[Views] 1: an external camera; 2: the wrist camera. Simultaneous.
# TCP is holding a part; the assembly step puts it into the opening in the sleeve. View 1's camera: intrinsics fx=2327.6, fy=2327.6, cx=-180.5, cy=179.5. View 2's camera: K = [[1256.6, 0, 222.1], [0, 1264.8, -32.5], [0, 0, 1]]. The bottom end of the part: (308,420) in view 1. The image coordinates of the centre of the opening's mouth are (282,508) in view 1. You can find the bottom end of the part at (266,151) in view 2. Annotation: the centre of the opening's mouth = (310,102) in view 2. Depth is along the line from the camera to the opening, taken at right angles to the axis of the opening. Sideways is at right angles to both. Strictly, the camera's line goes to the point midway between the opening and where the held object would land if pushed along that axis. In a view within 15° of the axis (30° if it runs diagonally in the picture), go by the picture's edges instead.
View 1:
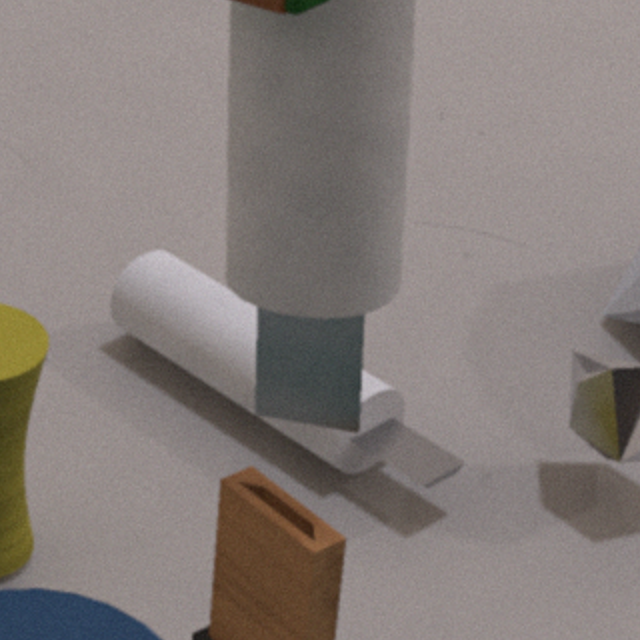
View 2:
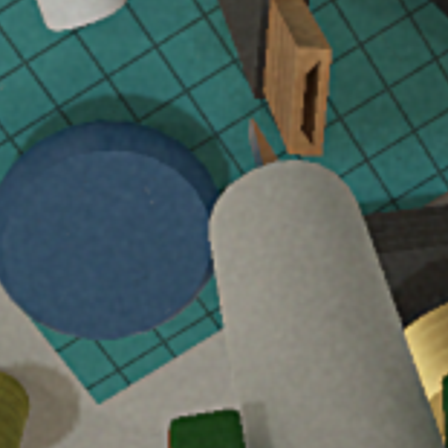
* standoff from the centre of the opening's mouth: 6.8 mm
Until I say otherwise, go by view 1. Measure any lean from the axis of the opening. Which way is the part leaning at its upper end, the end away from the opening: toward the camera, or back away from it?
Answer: Back away from it
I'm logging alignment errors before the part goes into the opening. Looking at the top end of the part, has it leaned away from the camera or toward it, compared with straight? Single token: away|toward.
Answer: away
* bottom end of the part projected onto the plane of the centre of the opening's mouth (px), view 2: (259,129)
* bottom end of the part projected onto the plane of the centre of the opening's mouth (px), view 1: (303,469)
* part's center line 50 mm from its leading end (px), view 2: (335,418)
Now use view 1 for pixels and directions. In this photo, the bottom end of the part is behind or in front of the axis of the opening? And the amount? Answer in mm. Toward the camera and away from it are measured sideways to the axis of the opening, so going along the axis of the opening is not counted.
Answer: behind, 7.7 mm
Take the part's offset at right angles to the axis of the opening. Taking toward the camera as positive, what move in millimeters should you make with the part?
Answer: 7.7 mm
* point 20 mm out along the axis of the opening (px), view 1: (295,360)
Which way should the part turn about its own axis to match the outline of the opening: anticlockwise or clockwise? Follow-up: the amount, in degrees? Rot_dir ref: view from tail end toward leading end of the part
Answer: clockwise, 33°
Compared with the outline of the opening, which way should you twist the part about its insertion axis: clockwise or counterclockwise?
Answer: Twist it clockwise.
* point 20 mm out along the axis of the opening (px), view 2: (340,166)
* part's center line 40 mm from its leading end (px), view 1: (319,95)
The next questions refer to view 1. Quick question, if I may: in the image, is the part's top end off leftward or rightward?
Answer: It is off 3° leftward.
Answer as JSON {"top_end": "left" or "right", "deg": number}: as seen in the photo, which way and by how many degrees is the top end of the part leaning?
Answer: {"top_end": "left", "deg": 3}
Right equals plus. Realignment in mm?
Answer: -2.0 mm
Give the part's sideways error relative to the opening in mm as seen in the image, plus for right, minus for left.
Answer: +2.0 mm
